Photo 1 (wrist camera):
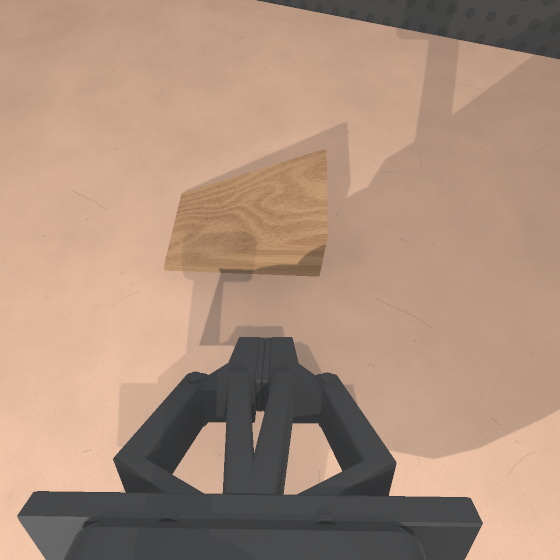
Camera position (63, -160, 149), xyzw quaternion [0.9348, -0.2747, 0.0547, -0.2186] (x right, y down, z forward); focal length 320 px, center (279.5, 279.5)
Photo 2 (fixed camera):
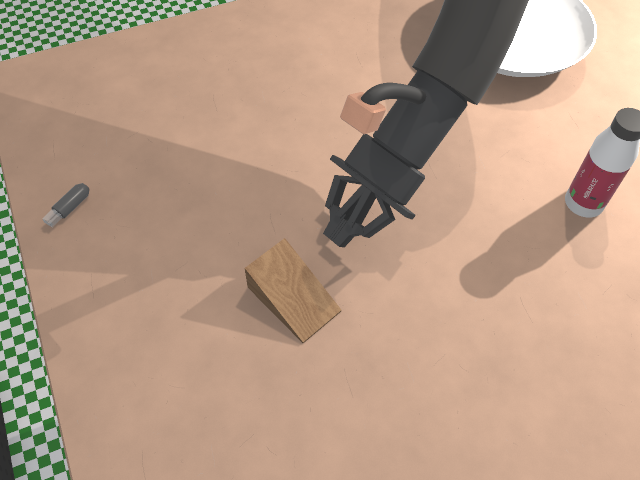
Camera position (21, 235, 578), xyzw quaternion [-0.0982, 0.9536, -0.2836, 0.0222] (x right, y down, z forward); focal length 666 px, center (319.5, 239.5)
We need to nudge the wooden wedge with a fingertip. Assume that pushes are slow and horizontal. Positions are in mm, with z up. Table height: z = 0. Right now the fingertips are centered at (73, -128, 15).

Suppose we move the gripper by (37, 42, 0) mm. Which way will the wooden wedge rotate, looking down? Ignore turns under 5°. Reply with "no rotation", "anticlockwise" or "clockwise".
anticlockwise

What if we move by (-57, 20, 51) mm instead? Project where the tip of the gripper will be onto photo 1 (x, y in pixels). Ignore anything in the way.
(30, 360)

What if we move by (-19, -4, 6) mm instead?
(229, 383)

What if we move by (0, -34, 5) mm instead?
(313, 426)

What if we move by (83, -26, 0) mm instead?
(453, 300)

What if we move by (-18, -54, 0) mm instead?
(302, 508)

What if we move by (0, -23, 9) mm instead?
(297, 398)

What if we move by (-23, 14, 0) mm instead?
(202, 353)
